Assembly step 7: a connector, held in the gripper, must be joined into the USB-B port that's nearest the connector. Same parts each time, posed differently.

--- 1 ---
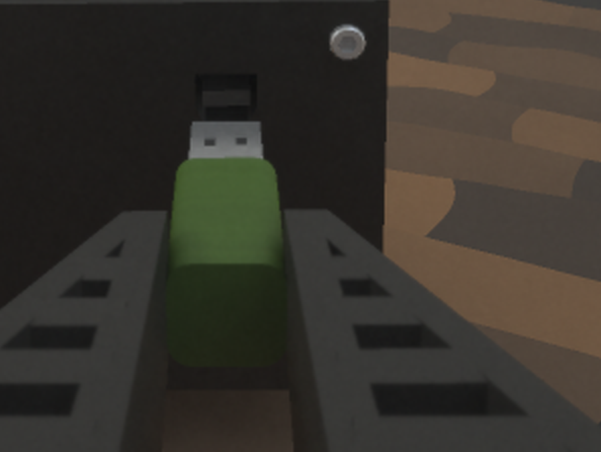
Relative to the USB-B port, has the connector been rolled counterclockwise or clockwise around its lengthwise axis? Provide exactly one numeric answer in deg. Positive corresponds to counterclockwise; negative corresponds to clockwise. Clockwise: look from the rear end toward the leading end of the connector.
0
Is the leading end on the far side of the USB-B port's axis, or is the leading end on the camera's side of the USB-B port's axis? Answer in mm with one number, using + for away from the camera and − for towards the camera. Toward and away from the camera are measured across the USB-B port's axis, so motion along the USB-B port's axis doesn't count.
0.0
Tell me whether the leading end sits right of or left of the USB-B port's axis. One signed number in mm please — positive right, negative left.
0.0
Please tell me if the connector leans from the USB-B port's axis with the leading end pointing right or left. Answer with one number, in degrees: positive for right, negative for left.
0
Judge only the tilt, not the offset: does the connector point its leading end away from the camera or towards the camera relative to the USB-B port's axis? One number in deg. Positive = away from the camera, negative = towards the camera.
0
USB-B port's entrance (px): [226, 100]

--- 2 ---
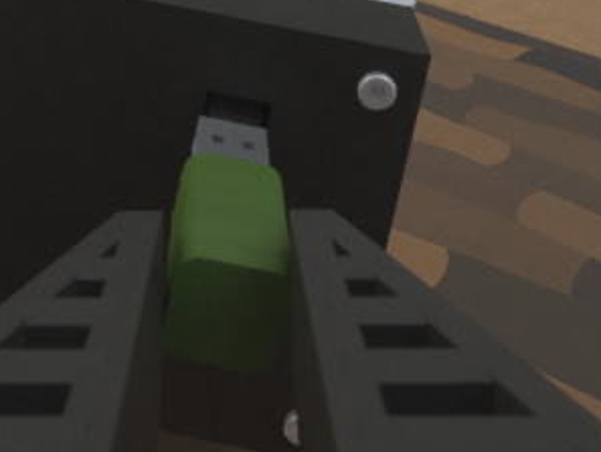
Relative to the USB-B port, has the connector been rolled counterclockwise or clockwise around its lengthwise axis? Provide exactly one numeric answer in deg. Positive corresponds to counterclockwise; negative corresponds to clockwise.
-2
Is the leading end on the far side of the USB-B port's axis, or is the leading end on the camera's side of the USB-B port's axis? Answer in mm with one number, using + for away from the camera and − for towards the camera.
1.3
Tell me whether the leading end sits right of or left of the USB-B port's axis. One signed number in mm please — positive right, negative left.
-0.4
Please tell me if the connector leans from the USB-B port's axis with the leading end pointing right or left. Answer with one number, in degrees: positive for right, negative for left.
-4
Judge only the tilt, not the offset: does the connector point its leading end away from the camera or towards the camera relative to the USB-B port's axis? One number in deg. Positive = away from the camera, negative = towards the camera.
0
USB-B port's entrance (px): [233, 126]

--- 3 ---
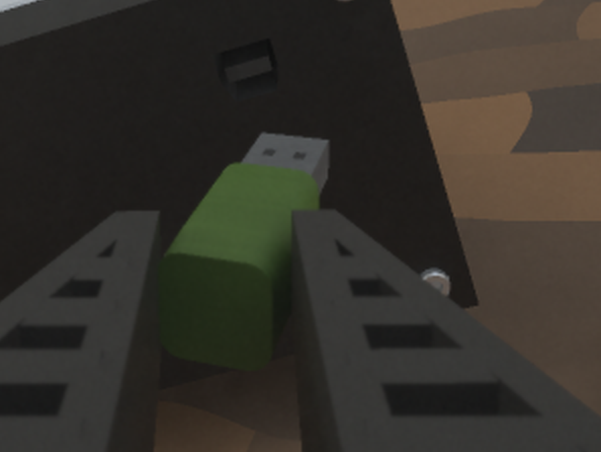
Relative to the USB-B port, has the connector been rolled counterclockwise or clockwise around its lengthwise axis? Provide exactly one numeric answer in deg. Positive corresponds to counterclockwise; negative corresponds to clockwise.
-17
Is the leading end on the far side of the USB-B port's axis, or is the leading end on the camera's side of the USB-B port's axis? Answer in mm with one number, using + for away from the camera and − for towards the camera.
4.1
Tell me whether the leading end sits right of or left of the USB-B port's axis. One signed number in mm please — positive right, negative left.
4.6
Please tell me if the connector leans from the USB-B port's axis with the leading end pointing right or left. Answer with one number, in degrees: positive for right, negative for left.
16
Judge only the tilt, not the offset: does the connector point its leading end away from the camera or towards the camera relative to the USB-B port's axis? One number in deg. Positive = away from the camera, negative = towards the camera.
5
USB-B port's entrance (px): [248, 71]

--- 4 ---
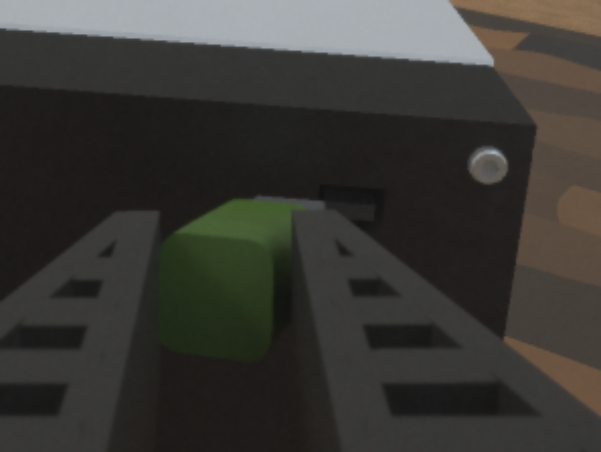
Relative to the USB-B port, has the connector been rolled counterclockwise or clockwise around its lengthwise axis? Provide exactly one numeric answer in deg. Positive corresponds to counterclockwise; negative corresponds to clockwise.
5
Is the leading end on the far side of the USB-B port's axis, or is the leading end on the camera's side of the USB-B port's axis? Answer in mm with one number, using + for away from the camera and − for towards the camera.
-3.3
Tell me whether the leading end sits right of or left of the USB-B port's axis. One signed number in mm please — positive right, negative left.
-7.4
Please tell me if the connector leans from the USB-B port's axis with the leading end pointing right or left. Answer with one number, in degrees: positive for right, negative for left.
12
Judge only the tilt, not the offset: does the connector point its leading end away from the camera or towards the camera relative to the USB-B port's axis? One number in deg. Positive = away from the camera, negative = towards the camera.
22
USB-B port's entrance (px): [350, 214]
